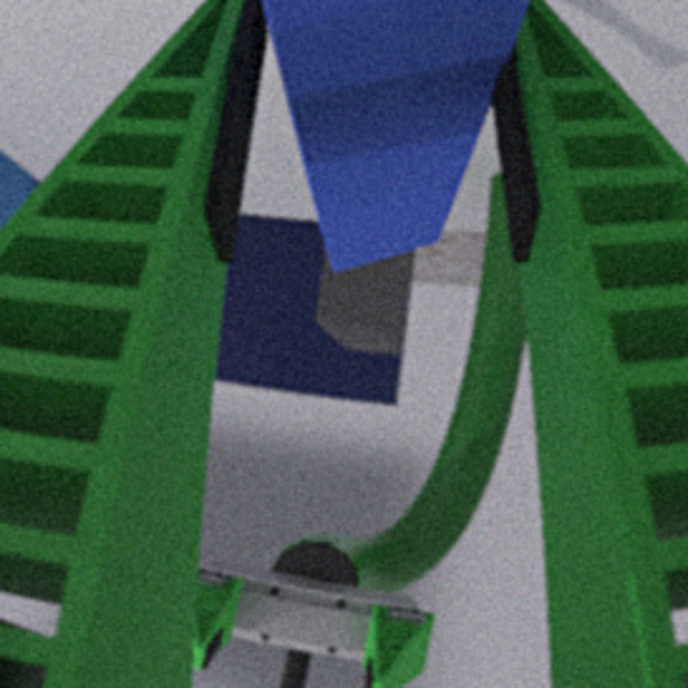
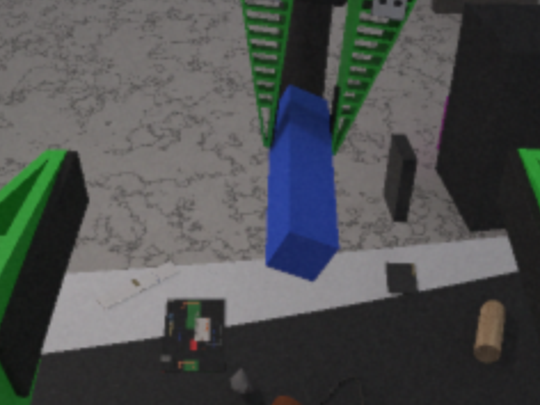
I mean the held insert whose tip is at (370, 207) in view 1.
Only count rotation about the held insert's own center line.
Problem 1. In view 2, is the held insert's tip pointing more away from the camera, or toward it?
Toward
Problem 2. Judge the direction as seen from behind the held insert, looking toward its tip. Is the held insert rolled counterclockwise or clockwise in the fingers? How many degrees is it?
Counterclockwise, 17°
